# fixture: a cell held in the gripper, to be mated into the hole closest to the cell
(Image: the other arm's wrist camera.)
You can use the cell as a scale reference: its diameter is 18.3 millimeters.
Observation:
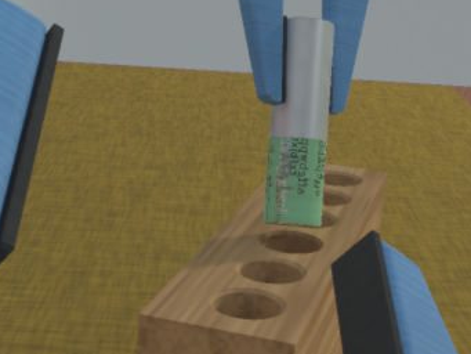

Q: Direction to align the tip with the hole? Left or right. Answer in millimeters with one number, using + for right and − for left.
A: 0.2
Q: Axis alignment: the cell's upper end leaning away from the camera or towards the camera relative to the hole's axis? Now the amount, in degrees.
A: Away, 21.0°
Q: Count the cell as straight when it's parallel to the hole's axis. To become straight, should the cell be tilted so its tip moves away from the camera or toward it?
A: It should be tilted so its tip moves away from the camera.
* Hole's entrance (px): (290, 241)
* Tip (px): (291, 225)
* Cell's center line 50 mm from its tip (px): (302, 69)
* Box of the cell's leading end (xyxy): [263, 222, 320, 227]
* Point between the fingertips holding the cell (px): (301, 108)
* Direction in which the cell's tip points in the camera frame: [-0.08, 1.00, -0.06]
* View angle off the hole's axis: 69.7°
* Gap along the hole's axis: 5.0 mm
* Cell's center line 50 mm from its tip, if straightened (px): (305, 69)
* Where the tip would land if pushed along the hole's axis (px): (290, 239)
